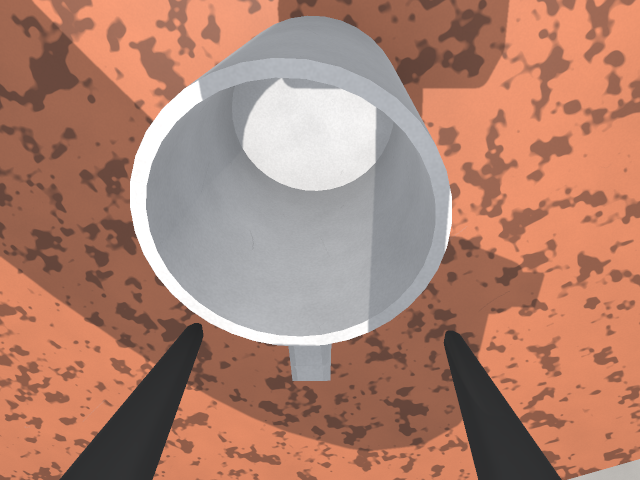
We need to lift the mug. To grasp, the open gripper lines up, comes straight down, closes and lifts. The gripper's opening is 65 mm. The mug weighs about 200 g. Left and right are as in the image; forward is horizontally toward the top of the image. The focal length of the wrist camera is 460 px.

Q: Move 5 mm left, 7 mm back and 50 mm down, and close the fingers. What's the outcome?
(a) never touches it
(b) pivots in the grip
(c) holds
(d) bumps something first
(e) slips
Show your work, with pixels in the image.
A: Open fingertips: [227, 254] and [403, 258]
Their height above the table: 41 mm
Way in: clear.
The fingers overlap it by 43 mm from their tips.
Width at the pads: 11 mm
Once gripped, the pads press on it head-on.
Weight: about 200 g
Center of mass: [307, 166], 35 mm horizontally from the middle of where it's gripped
The pads can hold that.
Answer: c
